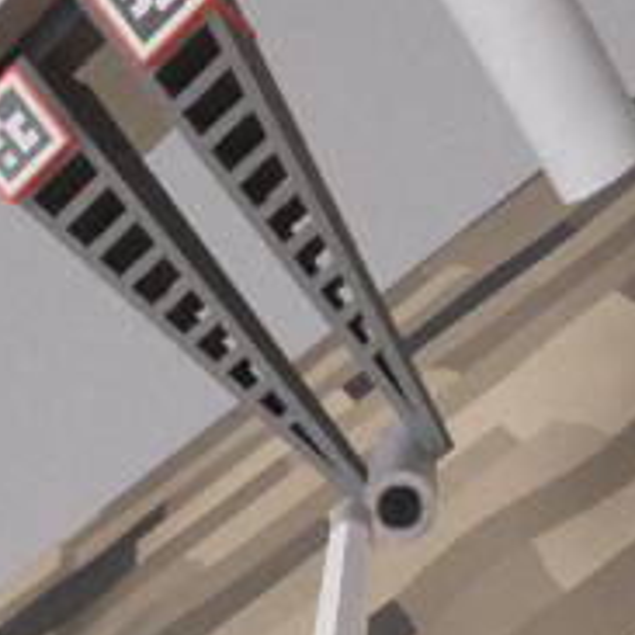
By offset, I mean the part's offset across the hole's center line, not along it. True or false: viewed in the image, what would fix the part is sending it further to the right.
True
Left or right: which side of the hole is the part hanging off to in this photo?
left
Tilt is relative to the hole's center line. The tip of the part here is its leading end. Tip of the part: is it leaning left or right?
Left.
